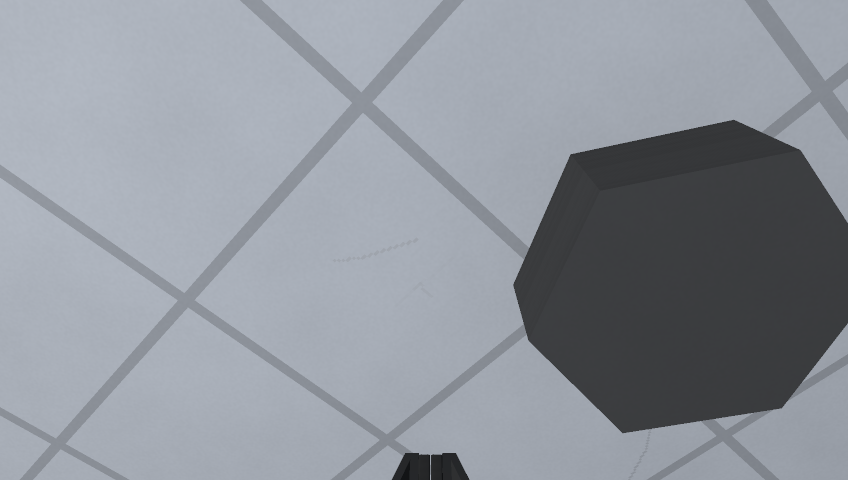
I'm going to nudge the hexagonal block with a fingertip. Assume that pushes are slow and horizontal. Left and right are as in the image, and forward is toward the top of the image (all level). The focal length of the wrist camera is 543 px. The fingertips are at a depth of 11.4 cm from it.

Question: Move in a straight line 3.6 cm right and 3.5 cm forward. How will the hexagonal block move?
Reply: It slides along with almost no turn.

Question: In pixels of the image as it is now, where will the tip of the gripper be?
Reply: (628, 331)

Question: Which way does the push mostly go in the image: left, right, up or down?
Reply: right

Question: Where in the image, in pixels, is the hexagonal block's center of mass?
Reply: (676, 281)

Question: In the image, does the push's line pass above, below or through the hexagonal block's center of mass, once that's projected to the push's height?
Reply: Through it
